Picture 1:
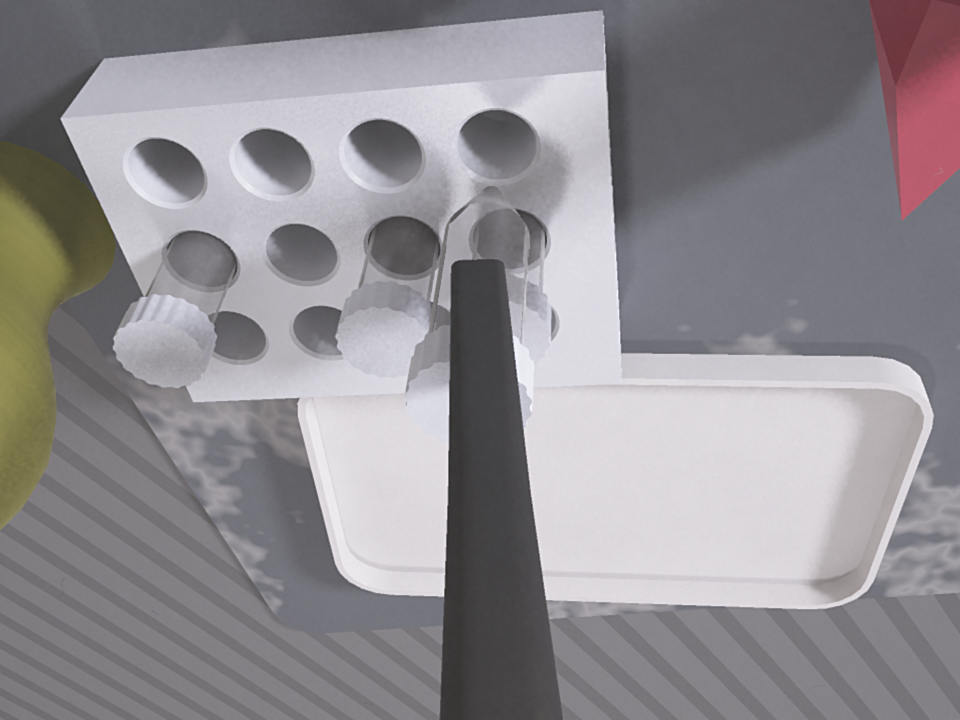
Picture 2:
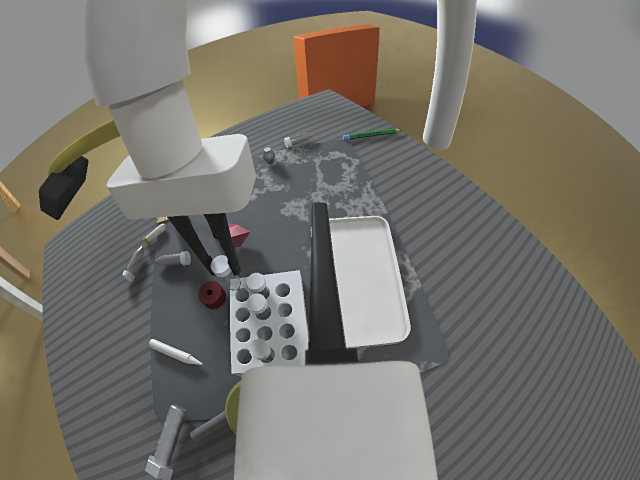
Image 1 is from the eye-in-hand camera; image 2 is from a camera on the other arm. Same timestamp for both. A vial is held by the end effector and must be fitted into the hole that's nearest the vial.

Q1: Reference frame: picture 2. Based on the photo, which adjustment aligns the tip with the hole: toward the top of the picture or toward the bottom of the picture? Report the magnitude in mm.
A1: down, 0.2 mm
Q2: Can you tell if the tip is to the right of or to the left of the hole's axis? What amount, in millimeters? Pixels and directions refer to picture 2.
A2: left, 0.1 mm
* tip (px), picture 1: [491, 194]
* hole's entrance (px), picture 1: [496, 147]
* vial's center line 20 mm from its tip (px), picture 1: [485, 253]
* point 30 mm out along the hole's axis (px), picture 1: [487, 229]
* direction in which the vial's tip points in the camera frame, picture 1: [0.07, -0.69, 0.72]
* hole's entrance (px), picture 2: [242, 295]
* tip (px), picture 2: [237, 289]
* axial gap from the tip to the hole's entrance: 18.1 mm
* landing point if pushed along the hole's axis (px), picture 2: [242, 295]
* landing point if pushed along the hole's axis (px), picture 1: [497, 147]
